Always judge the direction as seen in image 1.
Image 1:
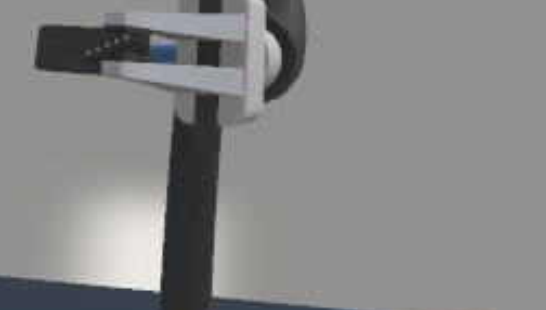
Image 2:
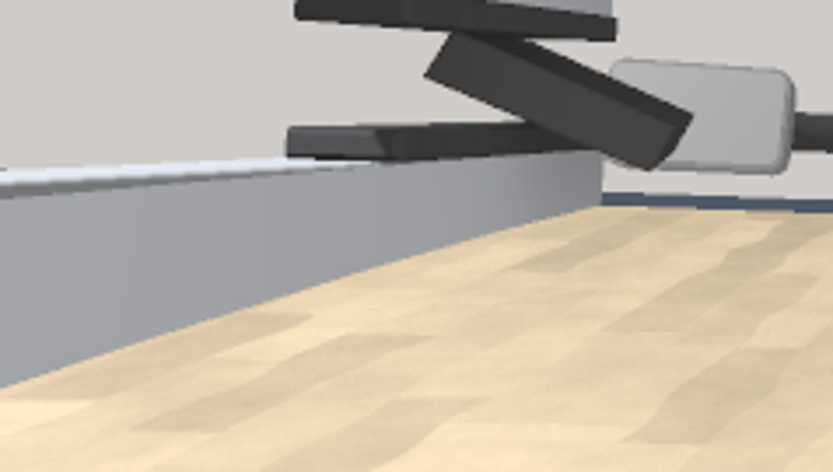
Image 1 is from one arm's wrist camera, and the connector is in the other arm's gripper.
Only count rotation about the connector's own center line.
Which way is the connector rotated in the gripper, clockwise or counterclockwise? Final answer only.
Counterclockwise
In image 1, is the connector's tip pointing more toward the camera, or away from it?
Toward
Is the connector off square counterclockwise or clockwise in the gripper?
Counterclockwise
